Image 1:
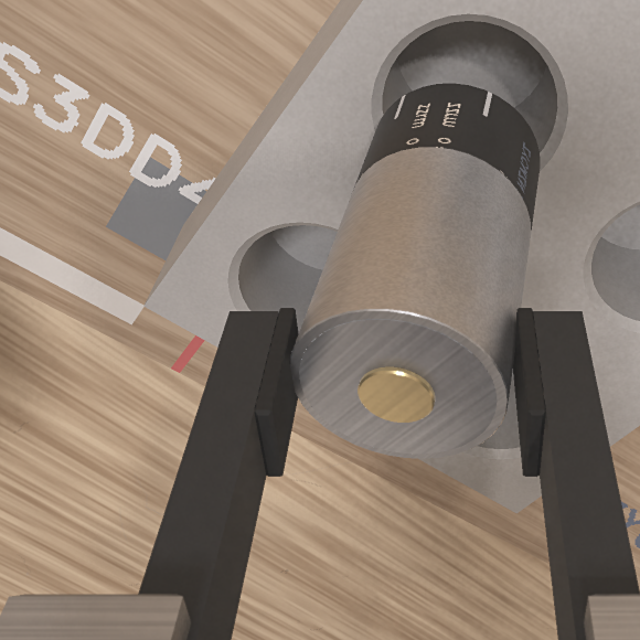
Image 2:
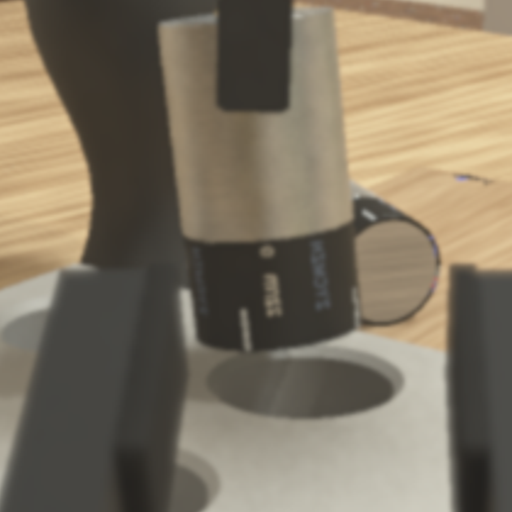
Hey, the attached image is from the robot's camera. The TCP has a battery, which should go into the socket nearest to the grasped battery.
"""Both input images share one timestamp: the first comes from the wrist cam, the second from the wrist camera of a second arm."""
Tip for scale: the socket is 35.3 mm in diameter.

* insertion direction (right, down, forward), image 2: [-0.02, 0.93, 0.36]
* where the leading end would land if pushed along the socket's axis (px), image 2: x=279, y=376
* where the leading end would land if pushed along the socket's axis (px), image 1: x=457, y=136
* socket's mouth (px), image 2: x=305, y=379
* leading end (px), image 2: x=279, y=330
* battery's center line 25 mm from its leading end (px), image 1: x=435, y=239
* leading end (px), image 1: x=455, y=159
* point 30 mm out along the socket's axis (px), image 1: x=465, y=190
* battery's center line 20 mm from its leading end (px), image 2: x=269, y=230
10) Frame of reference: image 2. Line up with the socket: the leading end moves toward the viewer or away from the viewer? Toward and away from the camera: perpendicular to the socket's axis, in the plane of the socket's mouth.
toward
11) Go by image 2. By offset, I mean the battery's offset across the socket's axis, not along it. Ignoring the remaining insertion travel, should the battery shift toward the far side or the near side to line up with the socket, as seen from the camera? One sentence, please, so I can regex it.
It should shift toward the near side.
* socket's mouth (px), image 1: x=469, y=113
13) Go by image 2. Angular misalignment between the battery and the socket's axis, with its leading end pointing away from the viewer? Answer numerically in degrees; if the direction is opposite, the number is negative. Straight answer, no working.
-6
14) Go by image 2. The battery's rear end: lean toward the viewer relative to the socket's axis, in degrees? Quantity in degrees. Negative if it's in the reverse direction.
-6
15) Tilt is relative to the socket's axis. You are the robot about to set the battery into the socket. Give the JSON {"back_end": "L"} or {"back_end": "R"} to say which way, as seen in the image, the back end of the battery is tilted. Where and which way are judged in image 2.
{"back_end": "L"}
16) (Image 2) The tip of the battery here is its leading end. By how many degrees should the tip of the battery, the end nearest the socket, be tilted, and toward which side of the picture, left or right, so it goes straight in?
6° to the left
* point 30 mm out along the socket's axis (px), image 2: x=305, y=234
